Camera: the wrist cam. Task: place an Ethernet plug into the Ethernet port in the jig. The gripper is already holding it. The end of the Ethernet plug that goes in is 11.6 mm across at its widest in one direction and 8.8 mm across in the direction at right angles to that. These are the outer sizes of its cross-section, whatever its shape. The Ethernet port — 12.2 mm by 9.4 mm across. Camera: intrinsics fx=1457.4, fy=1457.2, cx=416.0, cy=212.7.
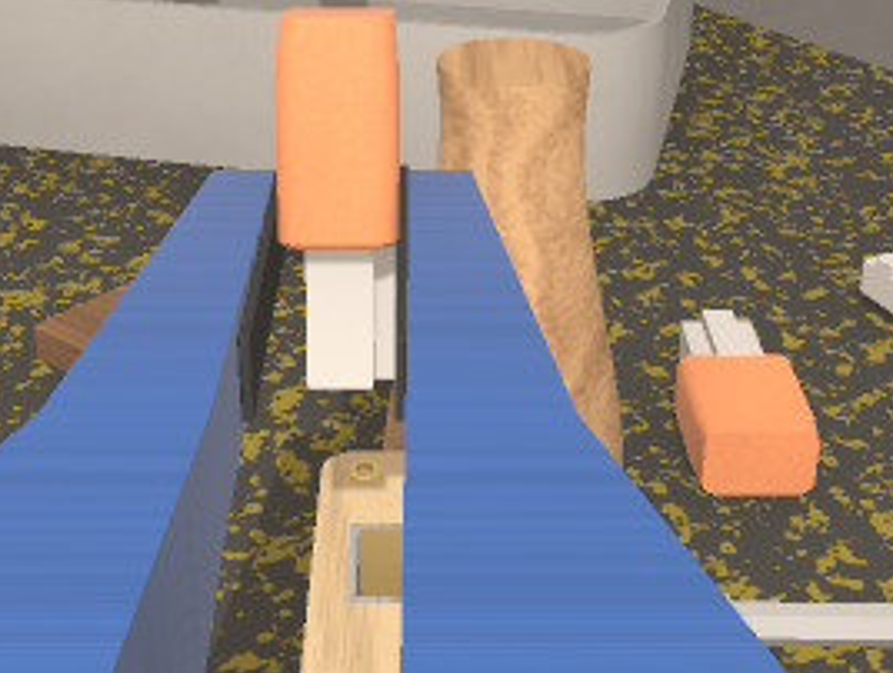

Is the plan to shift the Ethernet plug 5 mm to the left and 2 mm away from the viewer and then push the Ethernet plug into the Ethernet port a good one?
Not yet. That move goes the wrong way. Swing the Ethernet plug's back end 13 degrees toward the viewer, pivoting on its tip. Shift the Ethernet plug 5 mm to the right and 2 mm away from the viewer. Then push it straight in.
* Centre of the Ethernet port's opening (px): [389, 561]
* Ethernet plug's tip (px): [343, 373]
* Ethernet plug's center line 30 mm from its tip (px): [340, 85]
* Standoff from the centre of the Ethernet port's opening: 26 mm
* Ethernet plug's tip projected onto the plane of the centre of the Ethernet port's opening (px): [348, 573]
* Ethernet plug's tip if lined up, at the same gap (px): [387, 362]
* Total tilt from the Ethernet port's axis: 13 degrees
